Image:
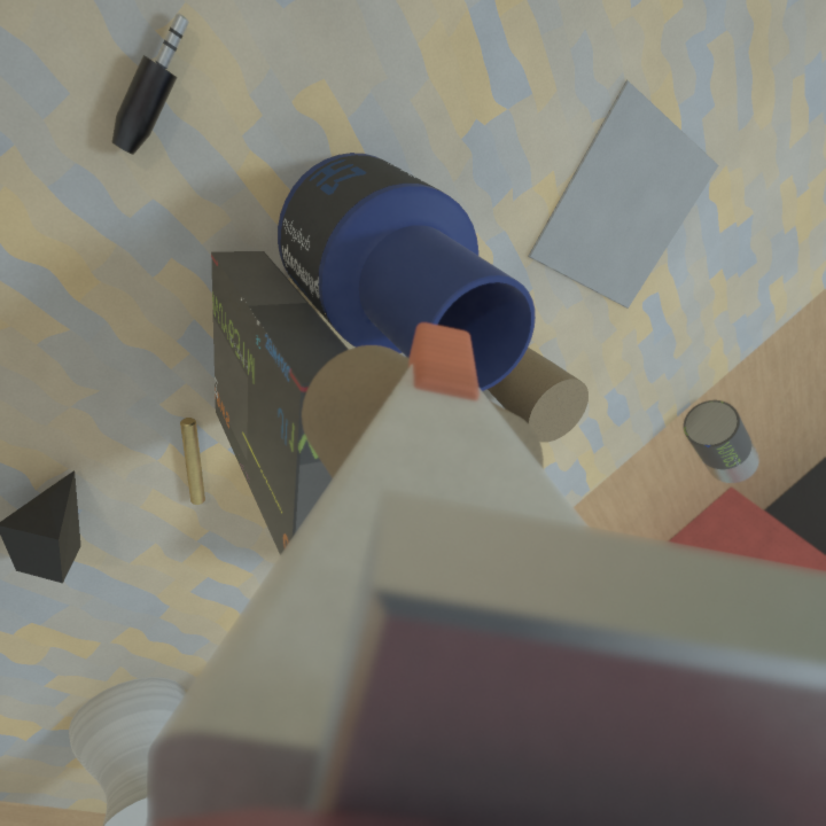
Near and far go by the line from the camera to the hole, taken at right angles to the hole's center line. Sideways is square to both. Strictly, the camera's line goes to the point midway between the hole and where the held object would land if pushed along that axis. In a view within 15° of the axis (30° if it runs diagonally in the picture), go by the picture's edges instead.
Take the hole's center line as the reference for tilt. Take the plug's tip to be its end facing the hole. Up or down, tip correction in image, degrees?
Up 7°
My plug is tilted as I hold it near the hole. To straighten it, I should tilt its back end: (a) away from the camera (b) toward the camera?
a
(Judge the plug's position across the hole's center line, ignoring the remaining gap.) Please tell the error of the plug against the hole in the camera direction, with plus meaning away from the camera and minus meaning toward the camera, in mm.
-27 mm
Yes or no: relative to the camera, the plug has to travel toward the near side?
No
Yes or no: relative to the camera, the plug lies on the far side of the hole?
No
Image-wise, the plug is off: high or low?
Low
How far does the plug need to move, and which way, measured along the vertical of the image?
31 mm toward the top
